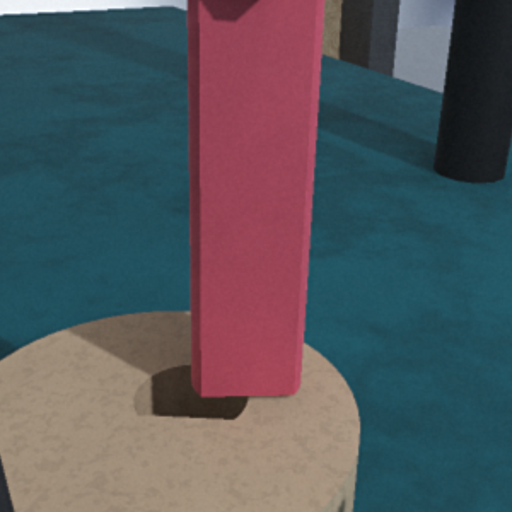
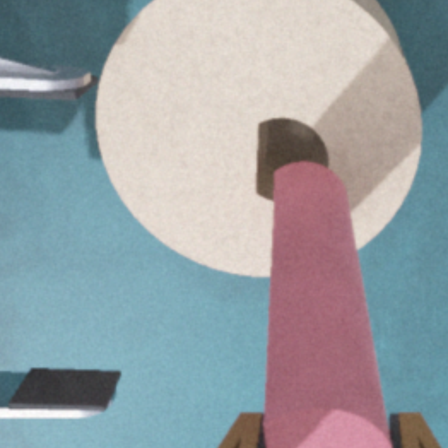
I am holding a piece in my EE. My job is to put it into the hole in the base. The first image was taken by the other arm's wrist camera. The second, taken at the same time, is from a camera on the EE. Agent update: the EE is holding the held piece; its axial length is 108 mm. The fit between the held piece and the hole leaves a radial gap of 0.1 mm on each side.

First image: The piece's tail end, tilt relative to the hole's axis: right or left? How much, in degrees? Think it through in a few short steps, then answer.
Leading end at (246, 378)
50 mm back along its center line: (251, 195)
If it were straight, that would be at (246, 199)
The difference has a component of 5.3 px right
At about 4.34 px/mm, that's 5.3 / 4.34 = 1.2 mm
Its tail end leans asin(1.2 / 50) = 1° that way, so its leading end points left
Answer: Right, 1°
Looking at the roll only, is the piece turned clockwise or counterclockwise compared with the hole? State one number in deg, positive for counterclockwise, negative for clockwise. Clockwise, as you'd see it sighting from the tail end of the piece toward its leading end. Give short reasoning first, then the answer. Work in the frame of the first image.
Across its leading end, its midline runs from (191, 379) to (300, 378)
Matched to the hole, that would run from (192, 375) to (300, 382)
So it's rolled about 8° counterclockwise
Answer: 8
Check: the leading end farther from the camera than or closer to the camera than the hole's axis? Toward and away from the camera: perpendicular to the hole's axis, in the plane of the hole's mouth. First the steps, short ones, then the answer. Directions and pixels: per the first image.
The first image: leading end at (246, 378), hole at (191, 396)
The second image: leading end at (303, 202), hole at (283, 161)
Let g be the gap along the axis, d the offset away from the first image's camera, and s the offset to the right in the first image
s ≈ 14.2 mm
In the first image it looks 3.8 mm out along the axis: 0.8 g + 0.6 d - 0.03 s = 3.8
In the second image it looks 9.1 mm across the axis (right is positive): 0.96 d + 0.27 s = 9.1
Solving: g = 1.2 mm, d = 5.5 mm
Answer: Farther
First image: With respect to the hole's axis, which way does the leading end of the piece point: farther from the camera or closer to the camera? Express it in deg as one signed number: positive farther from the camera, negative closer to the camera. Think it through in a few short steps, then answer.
If it were straight, the piece would be seen about 54° from end-on
It's seen about 58° from end-on
Its tail end leans 58 - 54 = 4° farther from the camera, so its leading end points closer to the camera
Answer: -4
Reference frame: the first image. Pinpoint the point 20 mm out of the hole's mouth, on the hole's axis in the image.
(188, 329)
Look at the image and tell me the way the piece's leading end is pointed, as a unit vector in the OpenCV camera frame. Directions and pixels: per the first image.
[-0.05, 0.90, 0.42]
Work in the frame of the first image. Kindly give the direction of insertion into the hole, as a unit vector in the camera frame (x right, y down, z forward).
[-0.04, 0.87, 0.48]
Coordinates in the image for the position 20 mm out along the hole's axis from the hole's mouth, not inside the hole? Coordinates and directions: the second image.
(277, 187)
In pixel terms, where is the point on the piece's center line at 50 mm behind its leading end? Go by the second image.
(307, 290)
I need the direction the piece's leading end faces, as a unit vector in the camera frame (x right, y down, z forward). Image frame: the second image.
[-0.07, -0.43, 0.90]
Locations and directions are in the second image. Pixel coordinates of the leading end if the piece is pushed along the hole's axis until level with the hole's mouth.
(303, 201)
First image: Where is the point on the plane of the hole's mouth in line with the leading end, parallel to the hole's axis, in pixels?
(246, 382)
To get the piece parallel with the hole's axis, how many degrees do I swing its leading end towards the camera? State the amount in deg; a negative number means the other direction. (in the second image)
-1
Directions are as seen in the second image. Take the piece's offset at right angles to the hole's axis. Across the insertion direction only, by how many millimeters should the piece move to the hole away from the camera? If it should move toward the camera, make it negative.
-12.6 mm
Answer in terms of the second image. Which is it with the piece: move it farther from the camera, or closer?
Move it closer to the camera, 12.6 mm.
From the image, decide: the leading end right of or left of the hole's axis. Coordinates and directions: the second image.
Right
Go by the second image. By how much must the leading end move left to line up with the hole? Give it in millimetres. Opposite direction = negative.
8.4
